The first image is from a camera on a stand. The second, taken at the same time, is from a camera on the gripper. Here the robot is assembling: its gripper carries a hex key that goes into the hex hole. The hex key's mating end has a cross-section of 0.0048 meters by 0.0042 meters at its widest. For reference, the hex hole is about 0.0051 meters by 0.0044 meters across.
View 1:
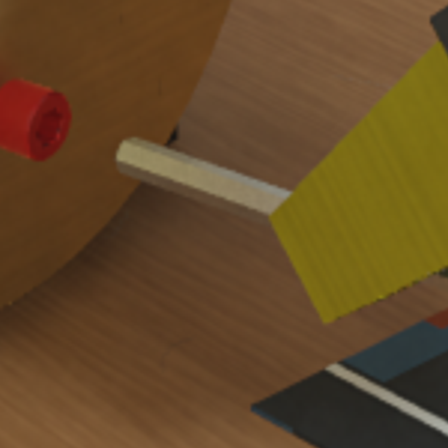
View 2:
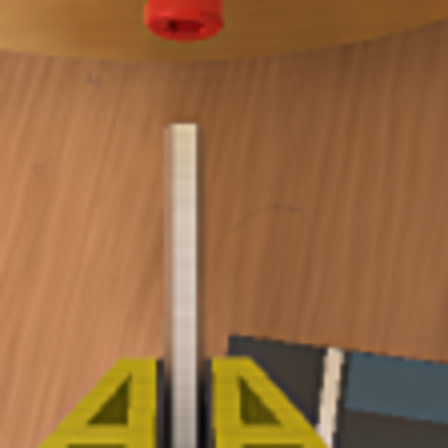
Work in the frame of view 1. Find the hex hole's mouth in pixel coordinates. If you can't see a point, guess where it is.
(49, 127)

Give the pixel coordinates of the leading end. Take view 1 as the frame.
(125, 154)

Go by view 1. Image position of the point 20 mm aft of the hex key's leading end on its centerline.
(253, 200)

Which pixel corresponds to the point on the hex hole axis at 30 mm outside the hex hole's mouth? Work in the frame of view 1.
(236, 194)

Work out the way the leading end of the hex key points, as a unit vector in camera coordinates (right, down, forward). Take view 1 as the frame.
[-0.71, -0.36, 0.60]

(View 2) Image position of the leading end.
(184, 127)

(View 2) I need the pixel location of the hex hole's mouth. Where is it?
(185, 27)

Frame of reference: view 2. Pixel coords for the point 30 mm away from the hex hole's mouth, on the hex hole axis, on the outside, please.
(185, 274)

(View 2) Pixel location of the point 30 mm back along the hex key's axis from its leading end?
(184, 387)

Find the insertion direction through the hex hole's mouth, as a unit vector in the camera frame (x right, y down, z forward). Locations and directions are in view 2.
[0.00, -0.95, 0.31]

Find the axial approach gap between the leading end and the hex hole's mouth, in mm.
12.6 mm

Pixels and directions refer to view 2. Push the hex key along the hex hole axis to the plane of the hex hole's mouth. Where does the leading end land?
(184, 27)

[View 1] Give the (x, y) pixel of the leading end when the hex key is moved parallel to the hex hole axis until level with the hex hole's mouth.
(49, 127)

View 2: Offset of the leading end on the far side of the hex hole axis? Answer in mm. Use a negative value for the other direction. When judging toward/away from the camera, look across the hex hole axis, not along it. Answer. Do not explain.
-0.1
